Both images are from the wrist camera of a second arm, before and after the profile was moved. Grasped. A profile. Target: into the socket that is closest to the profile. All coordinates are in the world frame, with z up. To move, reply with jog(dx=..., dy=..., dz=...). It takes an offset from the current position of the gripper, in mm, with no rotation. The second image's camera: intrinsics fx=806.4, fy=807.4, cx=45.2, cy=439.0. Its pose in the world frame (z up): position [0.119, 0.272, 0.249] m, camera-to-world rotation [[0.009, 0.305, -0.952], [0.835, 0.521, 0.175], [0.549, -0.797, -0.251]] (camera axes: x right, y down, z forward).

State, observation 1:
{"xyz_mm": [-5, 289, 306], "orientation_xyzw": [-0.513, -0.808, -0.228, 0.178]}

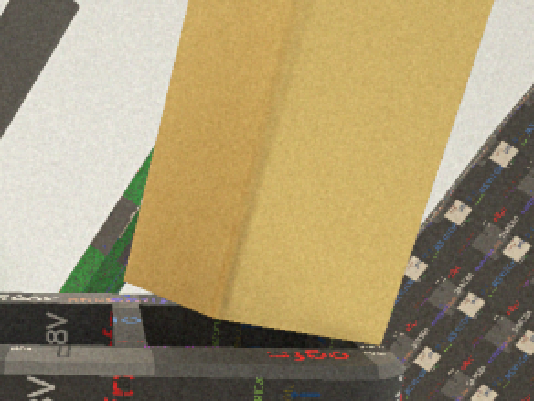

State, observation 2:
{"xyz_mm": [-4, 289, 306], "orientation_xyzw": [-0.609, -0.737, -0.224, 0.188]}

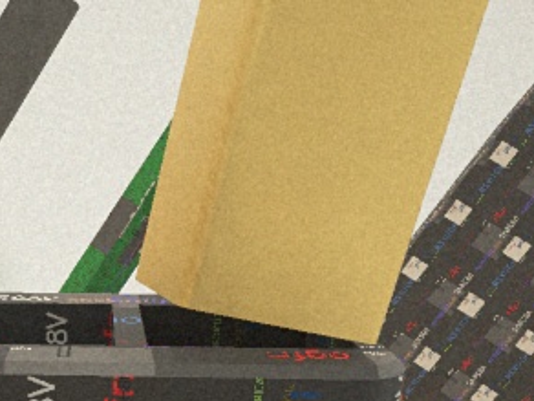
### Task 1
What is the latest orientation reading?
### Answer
[-0.609, -0.737, -0.224, 0.188]

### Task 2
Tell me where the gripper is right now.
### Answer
[-4, 289, 306]
